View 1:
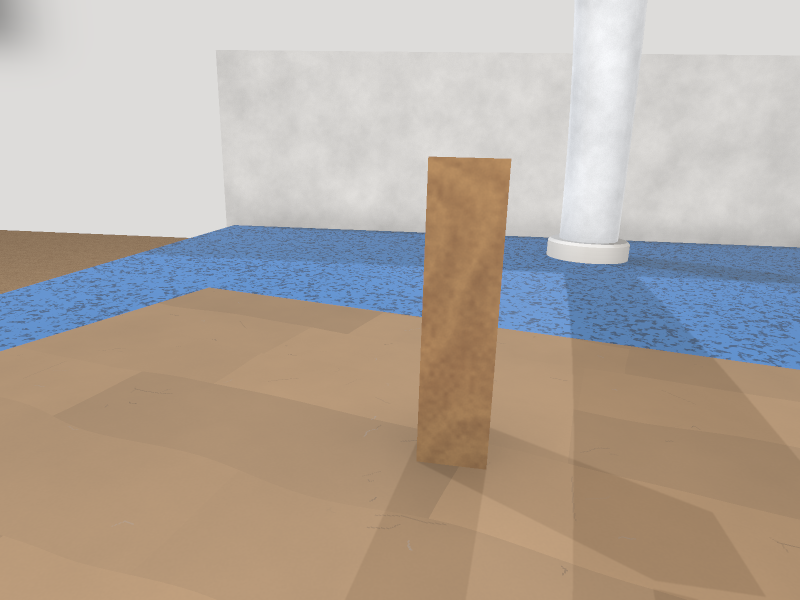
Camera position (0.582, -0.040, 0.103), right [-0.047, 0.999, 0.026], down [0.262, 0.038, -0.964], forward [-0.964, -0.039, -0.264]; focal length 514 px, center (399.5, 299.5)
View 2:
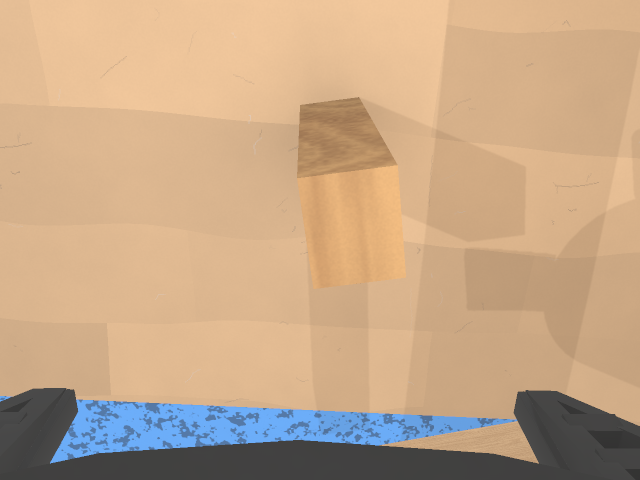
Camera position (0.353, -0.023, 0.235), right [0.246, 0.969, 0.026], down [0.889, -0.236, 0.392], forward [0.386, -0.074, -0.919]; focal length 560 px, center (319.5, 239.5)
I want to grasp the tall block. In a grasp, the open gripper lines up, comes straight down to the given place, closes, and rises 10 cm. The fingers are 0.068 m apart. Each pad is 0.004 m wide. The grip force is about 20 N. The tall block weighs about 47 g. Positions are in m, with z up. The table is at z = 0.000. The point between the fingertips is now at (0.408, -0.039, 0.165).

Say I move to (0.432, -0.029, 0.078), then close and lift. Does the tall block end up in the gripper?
No

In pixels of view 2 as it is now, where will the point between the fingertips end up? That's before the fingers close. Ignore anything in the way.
(353, 272)

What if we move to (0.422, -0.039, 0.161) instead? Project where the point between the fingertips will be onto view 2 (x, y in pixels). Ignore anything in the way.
(321, 452)

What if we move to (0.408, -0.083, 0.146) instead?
(78, 385)
